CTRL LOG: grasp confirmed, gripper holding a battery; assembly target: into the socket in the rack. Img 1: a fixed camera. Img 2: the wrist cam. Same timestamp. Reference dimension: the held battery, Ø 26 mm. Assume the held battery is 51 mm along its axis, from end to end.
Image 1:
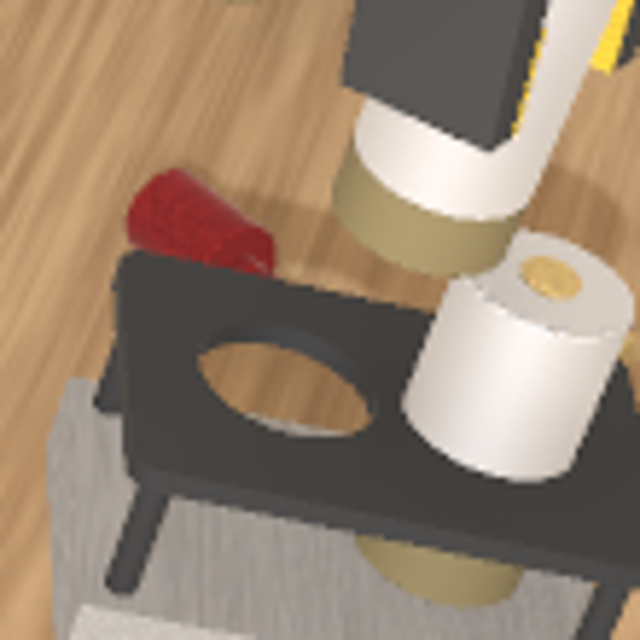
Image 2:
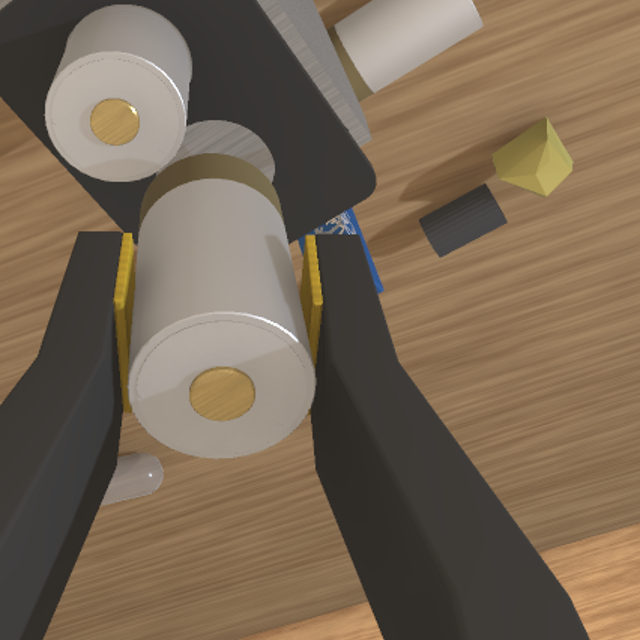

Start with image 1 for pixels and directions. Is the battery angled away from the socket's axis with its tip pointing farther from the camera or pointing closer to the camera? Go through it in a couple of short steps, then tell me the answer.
If it were straight, the battery would be seen about 60° from end-on
It's seen about 57° from end-on
Its rear end leans 60 - 57 = 3° closer to the camera, so its tip points farther from the camera
Final answer: farther
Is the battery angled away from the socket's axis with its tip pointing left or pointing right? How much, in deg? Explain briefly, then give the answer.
Tip at [419, 219]
10 mm back along its center line: [442, 163]
If it were straight, that would be at [442, 160]
The difference has a component of 1.4 px right
At about 7.3 px/mm, that's 1.4 / 7.3 = 0.2 mm
Its rear end leans asin(0.2 / 10) = 1° that way, so its tip points left
Final answer: 1° left
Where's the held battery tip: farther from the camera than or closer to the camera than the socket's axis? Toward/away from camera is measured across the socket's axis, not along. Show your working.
Image 1: tip at [419, 219], socket at [288, 379]
Image 2: tip at [210, 216], socket at [214, 176]
Let g be the gap along the axis, d the offset away from image 1's camera, and s the offset to the right in image 1
s ≈ 9.1 mm
In image 1 it looks 26.9 mm out along the axis: 0.84 g + 0.54 d = 26.9
In image 2 it looks -0.7 mm across the axis (right is positive): -0.94 d - 0.35 s = -0.7
Solving: g = 33.7 mm, d = -2.6 mm
Final answer: closer
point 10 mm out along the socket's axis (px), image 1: [309, 323]
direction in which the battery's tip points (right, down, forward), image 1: [-0.26, 0.72, 0.65]
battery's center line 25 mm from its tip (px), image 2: [215, 291]
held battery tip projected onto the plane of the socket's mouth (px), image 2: [212, 137]
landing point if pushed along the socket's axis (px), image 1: [344, 411]
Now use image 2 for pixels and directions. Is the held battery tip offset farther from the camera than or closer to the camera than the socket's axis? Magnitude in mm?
9.5 mm closer
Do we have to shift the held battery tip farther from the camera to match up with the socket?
yes
